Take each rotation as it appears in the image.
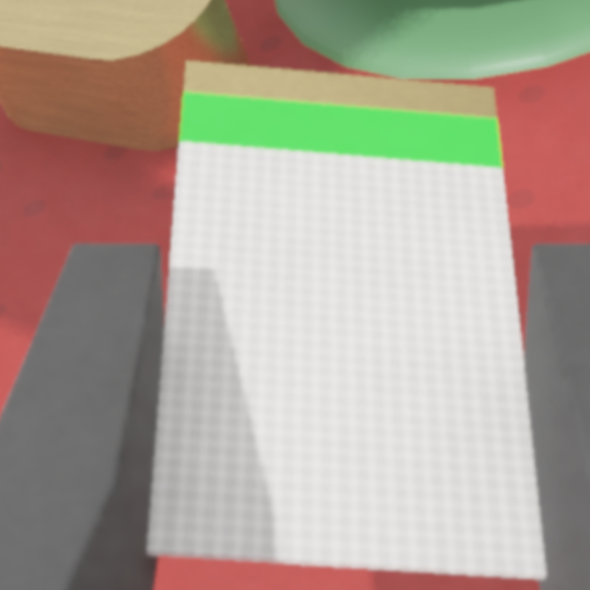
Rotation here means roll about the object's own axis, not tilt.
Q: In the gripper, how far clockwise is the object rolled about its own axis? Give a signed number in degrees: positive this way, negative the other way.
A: 7

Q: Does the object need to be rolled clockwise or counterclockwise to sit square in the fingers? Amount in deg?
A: counterclockwise, 7 degrees
